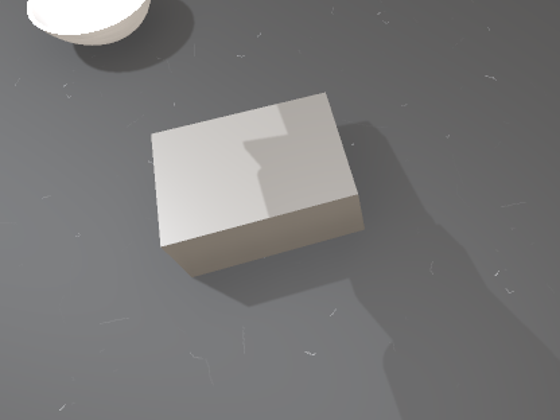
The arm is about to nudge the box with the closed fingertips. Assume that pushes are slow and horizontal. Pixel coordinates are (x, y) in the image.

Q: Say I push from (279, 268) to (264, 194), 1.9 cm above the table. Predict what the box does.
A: It slides along with almost no turn.
